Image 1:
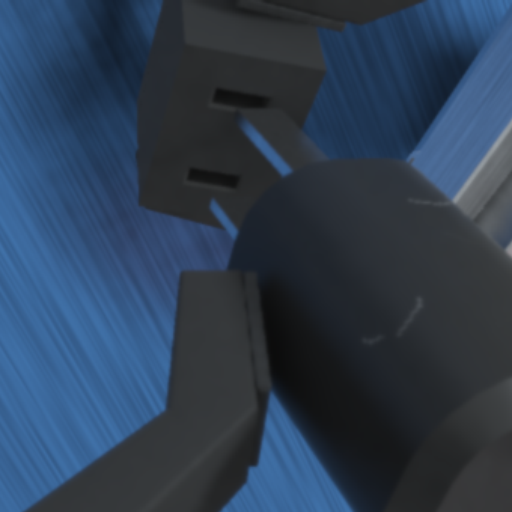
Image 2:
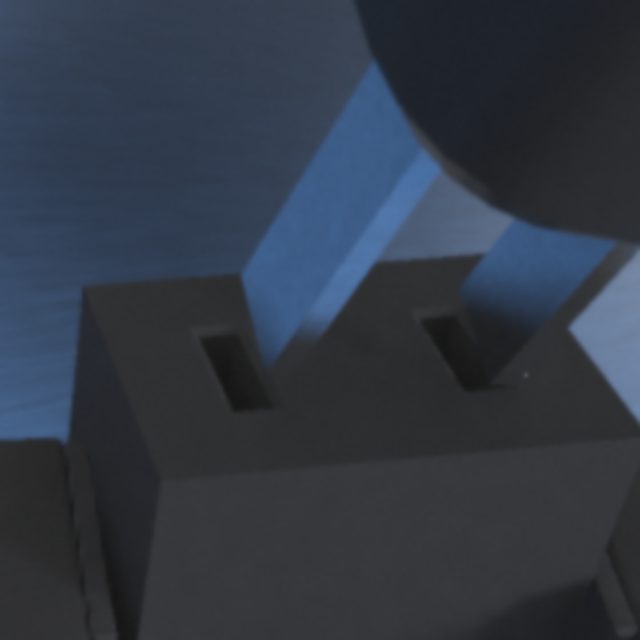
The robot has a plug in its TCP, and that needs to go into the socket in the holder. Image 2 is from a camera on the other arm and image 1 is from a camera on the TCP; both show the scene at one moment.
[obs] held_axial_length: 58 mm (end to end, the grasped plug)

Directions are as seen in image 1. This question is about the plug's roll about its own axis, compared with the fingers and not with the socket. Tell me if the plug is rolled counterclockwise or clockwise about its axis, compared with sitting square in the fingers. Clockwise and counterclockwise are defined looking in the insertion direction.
clockwise
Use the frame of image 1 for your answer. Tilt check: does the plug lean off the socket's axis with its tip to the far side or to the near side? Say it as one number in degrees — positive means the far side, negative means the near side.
+3
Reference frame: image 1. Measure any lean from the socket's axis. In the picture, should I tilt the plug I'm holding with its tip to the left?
No
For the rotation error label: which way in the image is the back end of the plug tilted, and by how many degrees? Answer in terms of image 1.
Right, 21°
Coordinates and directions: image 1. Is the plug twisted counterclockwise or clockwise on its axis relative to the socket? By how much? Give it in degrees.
0°
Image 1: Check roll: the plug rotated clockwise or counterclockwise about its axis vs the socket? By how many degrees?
0°
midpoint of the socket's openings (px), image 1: (226, 142)
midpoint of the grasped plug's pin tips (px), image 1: (243, 157)
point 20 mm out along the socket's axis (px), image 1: (238, 249)
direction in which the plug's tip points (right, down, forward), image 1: [-0.36, -0.65, 0.67]
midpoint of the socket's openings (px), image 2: (350, 356)
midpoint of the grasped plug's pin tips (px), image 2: (375, 334)
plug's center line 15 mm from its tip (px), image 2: (532, 129)
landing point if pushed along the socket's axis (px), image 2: (364, 377)
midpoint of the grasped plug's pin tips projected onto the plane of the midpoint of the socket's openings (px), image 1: (241, 144)
